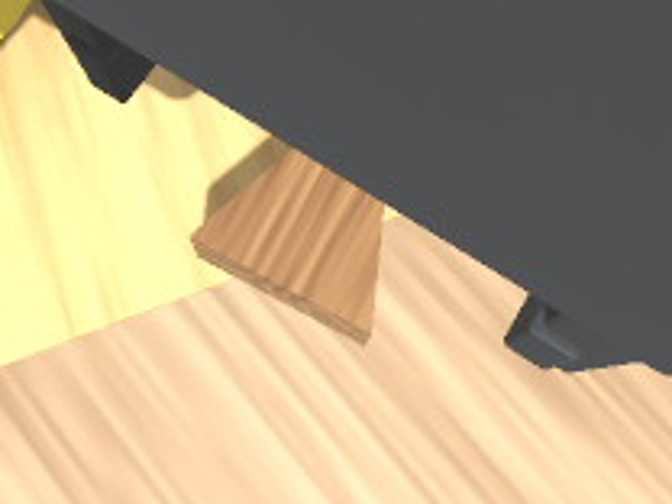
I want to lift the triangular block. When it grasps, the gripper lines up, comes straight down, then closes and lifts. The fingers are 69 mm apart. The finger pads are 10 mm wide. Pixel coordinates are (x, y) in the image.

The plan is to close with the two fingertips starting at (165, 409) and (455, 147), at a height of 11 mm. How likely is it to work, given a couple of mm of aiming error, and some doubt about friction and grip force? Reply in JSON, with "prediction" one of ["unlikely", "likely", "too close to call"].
{"prediction": "too close to call"}
